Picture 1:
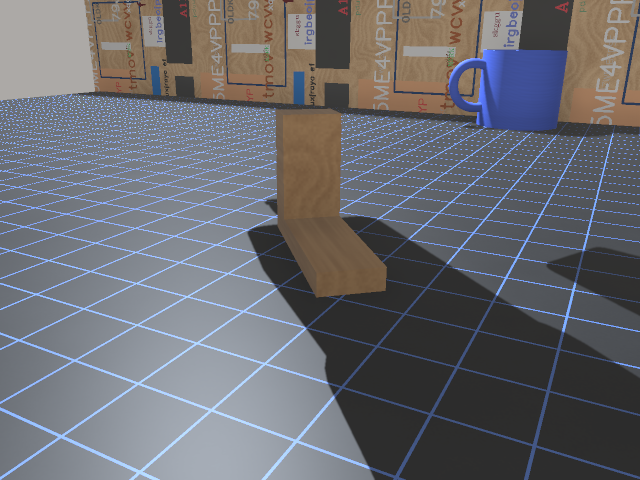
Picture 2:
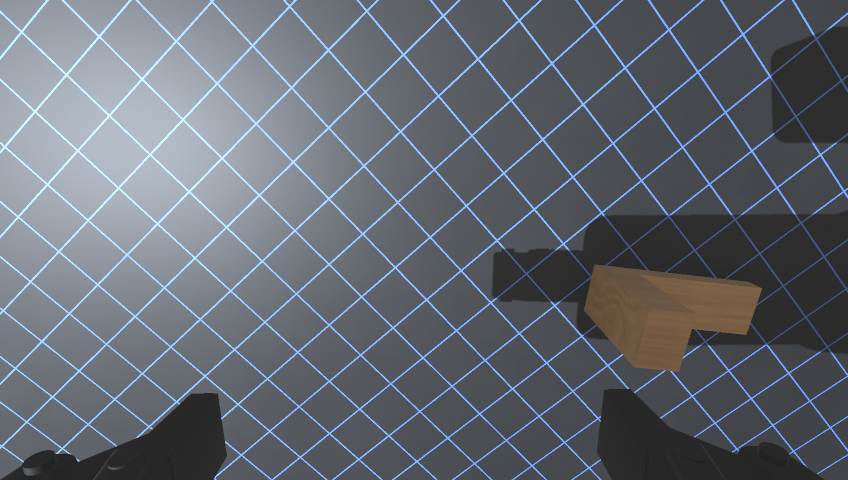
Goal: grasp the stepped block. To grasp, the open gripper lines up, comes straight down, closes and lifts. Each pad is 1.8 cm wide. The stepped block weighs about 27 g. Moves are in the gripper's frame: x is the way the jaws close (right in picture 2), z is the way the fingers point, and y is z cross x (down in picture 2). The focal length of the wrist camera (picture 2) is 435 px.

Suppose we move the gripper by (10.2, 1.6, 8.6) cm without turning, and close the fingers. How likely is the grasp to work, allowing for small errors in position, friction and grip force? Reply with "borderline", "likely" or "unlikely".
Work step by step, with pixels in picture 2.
Open fingertips: (541, 325) and (746, 323)
Their height above the table: 3.9 cm
Way in: clear.
The fingers overlap it by 1.8 cm from their tips.
Width at the pads: 2.0 cm
Once gripped, the pads press on it head-on.
Weight: about 27 g
Center of mass: (653, 307), 1.5 cm horizontally from the middle of where it's gripped
The pads can hold that.
Answer: likely

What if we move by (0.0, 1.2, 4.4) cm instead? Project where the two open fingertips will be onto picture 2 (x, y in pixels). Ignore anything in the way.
(282, 369) and (546, 367)

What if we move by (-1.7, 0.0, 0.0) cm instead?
(154, 425) and (532, 421)
